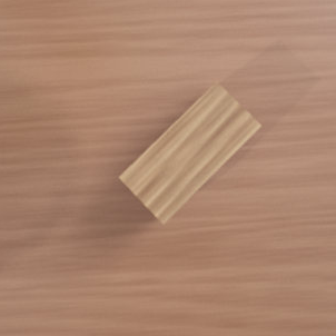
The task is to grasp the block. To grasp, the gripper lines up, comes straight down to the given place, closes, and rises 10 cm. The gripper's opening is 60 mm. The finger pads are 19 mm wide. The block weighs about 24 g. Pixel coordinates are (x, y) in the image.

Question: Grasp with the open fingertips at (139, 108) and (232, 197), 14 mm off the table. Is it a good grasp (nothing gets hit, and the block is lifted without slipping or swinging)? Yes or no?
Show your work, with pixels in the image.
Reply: Way in: clear.
The fingers overlap it by 8 mm from their tips.
Width at the pads: 28 mm
Once gripped, the pads press on it head-on.
Weight: about 24 g
Center of mass: (188, 151), 2 mm horizontally from the middle of where it's gripped
The pads can hold that.
Answer: Yes
